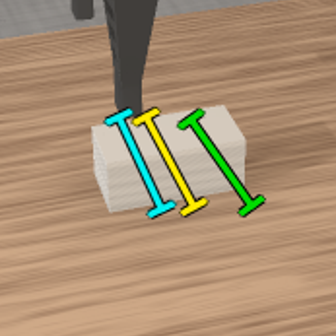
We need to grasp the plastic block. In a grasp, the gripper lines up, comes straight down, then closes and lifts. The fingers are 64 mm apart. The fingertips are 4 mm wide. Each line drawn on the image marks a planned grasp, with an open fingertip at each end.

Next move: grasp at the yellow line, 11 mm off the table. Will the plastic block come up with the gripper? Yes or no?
Yes
